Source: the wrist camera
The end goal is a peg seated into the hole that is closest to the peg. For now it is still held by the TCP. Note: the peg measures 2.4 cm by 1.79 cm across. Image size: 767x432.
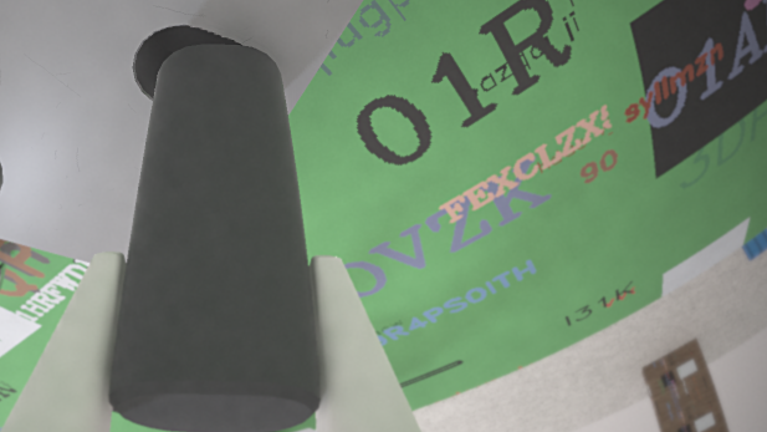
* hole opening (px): (197, 74)
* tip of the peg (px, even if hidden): (219, 81)
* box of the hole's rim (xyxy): [135, 26, 260, 118]
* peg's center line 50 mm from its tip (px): (216, 315)

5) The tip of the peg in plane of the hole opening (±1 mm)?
yes
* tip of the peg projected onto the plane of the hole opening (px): (219, 80)
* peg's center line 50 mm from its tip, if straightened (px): (221, 305)

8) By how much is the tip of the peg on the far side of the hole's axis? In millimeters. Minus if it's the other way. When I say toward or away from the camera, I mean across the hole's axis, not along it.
1.1

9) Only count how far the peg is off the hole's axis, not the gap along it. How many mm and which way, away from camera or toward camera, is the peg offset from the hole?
1.1 mm away from the camera.

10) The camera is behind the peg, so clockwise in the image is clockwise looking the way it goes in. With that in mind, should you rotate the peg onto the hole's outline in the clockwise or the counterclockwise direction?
Rotate it in the clockwise direction.

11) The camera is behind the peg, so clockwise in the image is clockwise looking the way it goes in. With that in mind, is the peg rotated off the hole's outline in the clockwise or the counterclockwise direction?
It's rotated off in the counterclockwise direction.

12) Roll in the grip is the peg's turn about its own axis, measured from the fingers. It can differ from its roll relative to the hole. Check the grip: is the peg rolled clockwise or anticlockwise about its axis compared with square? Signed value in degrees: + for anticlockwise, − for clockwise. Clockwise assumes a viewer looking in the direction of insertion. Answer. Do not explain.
0

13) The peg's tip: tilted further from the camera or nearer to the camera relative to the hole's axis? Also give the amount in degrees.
nearer, 3 degrees

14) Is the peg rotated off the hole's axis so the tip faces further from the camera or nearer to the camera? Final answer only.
nearer
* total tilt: 3 degrees
